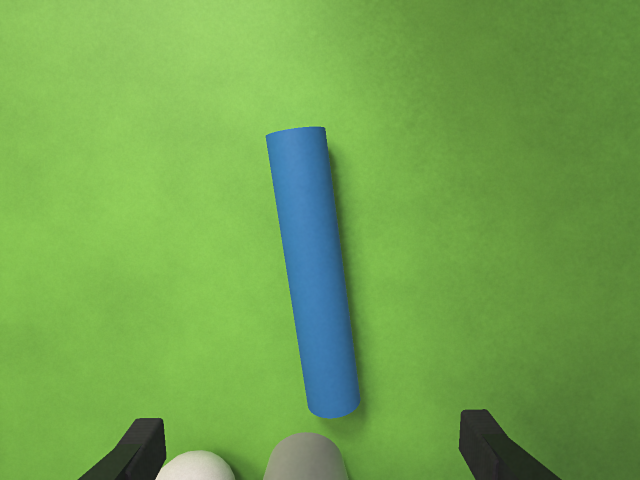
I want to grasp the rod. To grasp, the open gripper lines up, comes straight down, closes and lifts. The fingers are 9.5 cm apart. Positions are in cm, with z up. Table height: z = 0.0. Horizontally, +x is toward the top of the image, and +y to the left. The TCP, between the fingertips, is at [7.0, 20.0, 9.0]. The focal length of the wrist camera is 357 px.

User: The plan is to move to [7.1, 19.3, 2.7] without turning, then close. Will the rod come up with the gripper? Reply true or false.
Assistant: false
